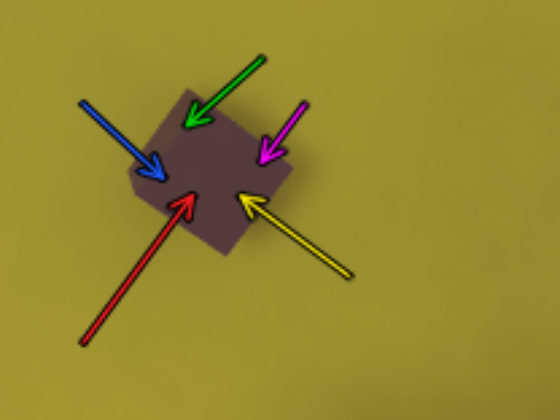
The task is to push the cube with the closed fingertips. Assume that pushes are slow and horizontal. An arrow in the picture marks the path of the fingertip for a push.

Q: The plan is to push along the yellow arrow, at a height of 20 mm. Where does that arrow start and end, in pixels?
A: From [349, 276] to [241, 196]

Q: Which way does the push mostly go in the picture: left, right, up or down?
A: left

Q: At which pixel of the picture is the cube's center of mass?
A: [206, 168]

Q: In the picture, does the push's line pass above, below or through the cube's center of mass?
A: Through it

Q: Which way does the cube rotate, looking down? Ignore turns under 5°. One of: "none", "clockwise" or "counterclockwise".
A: none
